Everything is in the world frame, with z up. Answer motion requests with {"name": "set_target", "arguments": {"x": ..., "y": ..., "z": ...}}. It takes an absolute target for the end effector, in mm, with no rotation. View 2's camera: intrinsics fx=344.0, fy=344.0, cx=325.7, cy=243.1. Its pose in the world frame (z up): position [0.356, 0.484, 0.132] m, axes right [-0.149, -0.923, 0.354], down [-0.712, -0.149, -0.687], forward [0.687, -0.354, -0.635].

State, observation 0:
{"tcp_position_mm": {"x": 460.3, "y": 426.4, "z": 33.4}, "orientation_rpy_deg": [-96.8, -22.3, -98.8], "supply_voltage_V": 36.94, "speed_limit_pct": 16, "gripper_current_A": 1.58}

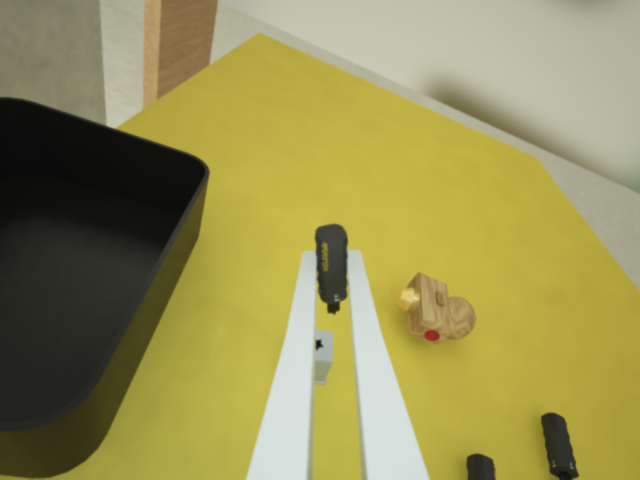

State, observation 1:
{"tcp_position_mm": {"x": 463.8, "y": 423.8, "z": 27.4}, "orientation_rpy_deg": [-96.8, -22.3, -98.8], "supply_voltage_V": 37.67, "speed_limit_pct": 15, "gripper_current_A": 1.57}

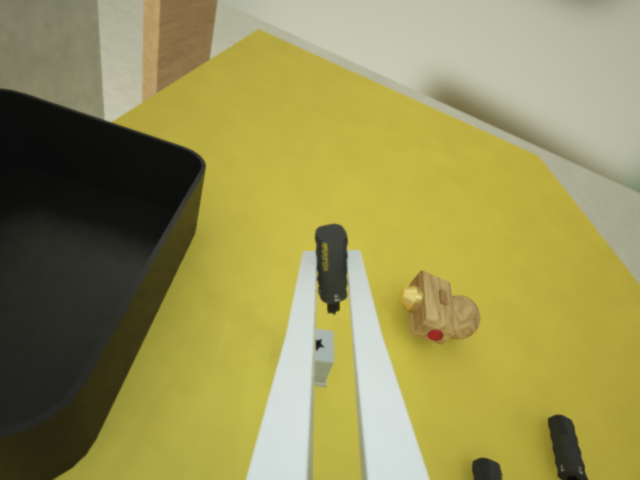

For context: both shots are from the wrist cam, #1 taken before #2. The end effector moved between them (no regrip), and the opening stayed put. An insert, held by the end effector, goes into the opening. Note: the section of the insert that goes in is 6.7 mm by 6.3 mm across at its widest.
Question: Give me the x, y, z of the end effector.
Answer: {"x": 463.8, "y": 423.8, "z": 27.4}
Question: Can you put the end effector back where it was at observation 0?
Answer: {"name": "set_target", "arguments": {"x": 460.3, "y": 426.4, "z": 33.4}}
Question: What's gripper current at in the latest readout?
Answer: 1.57 A
